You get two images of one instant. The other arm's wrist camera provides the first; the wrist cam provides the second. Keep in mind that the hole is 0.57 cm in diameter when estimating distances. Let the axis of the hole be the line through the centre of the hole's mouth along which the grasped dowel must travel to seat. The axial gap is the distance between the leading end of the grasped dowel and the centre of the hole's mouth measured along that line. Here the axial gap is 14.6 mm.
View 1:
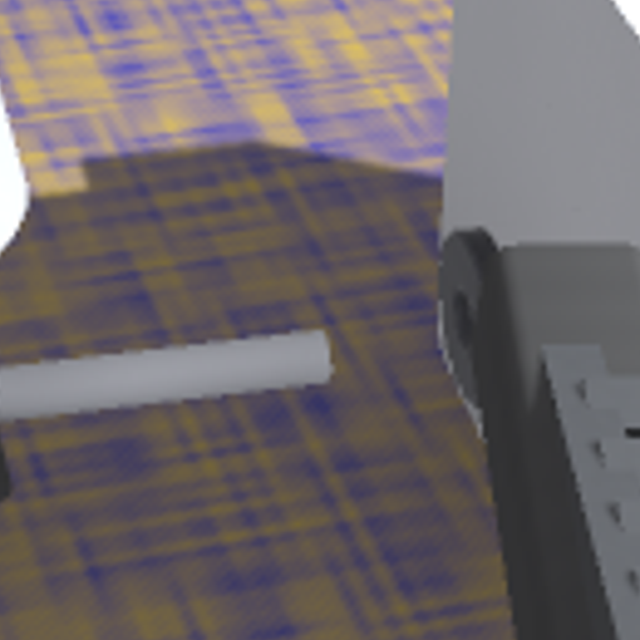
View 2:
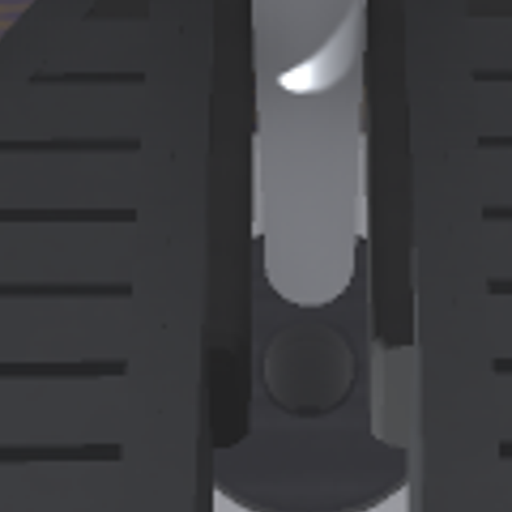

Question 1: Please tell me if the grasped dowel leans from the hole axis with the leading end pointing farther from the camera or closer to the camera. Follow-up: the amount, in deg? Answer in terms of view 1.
0.0°

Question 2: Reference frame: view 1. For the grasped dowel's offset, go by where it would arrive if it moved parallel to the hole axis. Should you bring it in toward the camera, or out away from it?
In toward the camera

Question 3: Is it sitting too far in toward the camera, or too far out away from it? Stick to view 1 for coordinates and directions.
Too far out away from it

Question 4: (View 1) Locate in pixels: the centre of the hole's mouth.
(463, 318)

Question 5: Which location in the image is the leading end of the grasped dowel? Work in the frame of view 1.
(324, 356)

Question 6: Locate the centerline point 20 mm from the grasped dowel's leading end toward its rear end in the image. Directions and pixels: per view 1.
(134, 378)

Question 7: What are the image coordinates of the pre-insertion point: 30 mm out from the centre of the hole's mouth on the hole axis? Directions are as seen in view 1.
(178, 352)

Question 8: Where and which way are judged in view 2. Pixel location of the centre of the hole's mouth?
(308, 365)

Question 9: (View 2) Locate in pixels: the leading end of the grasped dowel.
(309, 260)

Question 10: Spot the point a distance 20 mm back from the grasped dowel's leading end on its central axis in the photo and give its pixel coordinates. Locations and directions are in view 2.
(309, 160)

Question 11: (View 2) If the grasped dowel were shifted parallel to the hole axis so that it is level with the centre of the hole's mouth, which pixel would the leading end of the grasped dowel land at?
(309, 322)

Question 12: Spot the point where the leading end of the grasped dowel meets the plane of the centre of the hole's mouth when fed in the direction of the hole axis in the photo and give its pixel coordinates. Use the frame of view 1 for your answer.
(461, 340)
